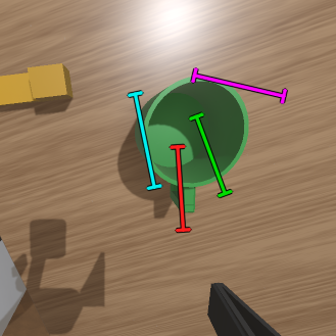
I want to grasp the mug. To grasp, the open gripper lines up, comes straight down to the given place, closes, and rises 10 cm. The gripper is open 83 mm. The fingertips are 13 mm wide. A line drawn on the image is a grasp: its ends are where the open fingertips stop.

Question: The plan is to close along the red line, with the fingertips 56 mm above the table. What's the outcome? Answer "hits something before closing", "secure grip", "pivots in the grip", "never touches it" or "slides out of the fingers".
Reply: secure grip
